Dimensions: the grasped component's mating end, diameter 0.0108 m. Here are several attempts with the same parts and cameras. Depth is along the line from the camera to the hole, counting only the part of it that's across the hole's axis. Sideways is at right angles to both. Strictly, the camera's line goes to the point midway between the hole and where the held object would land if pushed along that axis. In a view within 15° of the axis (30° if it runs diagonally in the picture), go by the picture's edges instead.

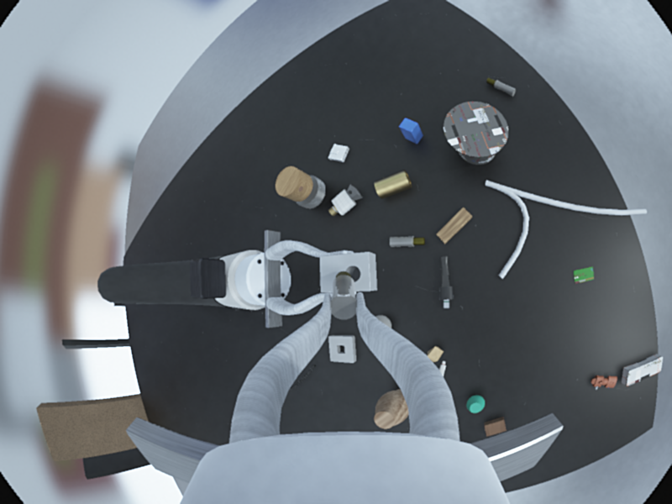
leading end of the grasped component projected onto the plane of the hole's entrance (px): [345, 278]
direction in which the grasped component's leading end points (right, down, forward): [0.03, -0.19, 0.98]
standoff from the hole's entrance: 4 mm

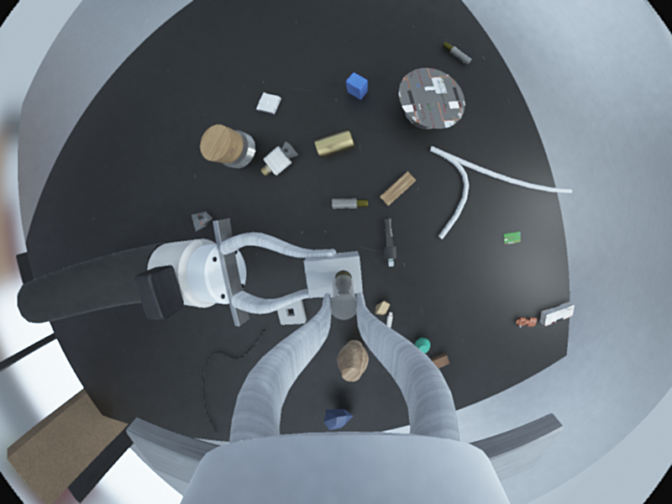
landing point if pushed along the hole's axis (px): [343, 278]
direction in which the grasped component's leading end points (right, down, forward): [0.03, -0.19, 0.98]
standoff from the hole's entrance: 0 mm

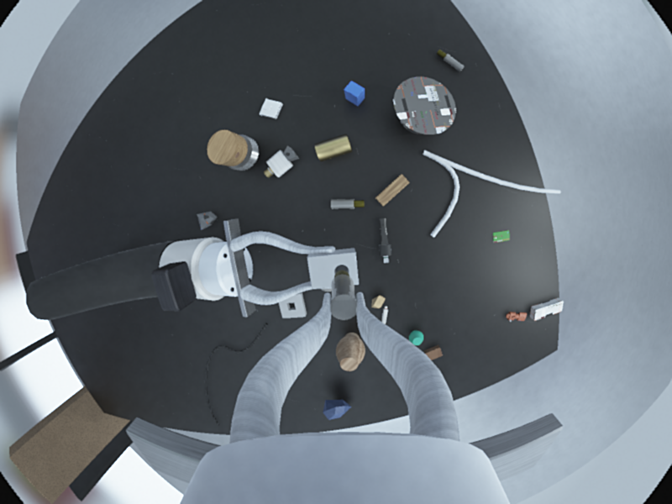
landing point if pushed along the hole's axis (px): [341, 267]
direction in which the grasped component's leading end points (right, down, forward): [0.01, -0.21, 0.98]
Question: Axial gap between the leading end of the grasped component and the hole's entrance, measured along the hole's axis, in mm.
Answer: Unclear at this size: roughly 15 to 36 mm. A closer look would settle it.

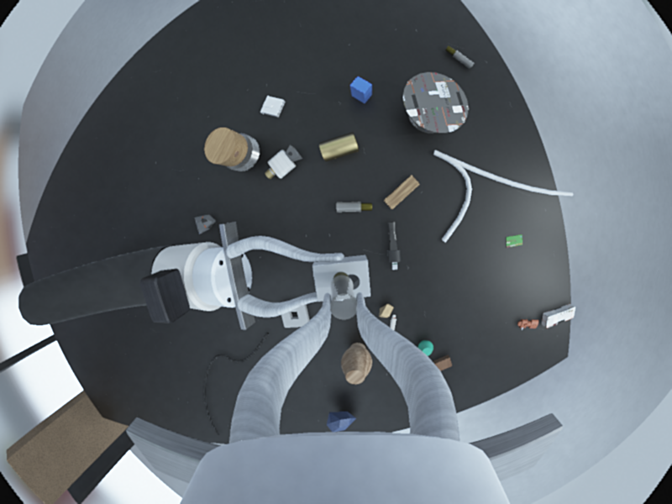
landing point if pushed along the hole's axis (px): [341, 278]
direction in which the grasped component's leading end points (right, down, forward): [0.00, -0.18, 0.98]
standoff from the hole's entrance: 1 mm

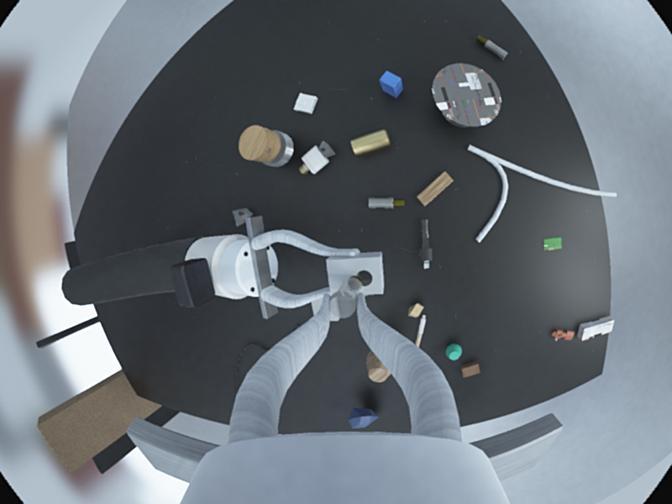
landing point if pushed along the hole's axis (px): [355, 282]
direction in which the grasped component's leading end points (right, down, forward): [0.22, -0.10, 0.97]
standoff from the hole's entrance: 2 mm
